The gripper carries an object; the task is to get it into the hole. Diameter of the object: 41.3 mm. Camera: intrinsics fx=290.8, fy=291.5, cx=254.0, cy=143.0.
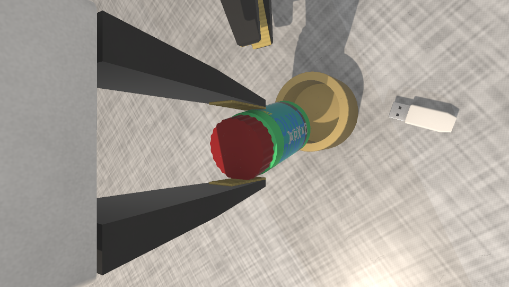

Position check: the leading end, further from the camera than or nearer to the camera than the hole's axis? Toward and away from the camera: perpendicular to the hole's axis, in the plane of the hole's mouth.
Further
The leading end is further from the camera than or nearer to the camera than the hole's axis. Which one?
Further
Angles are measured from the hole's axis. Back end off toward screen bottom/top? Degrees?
Toward screen bottom, 12°
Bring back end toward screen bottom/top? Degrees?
Toward screen top, 12°
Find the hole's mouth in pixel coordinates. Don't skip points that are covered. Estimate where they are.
[308, 112]
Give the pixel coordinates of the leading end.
[286, 126]
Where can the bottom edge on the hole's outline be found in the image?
[306, 143]
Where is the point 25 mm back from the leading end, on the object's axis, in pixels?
[271, 134]
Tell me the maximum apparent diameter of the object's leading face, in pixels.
47
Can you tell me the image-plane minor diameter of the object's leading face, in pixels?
42
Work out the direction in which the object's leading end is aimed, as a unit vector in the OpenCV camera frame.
[0.54, -0.25, 0.81]
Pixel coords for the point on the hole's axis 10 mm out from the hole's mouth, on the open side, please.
[303, 111]
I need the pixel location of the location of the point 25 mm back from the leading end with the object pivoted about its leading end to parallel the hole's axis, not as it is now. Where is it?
[270, 126]
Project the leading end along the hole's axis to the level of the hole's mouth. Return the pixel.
[294, 126]
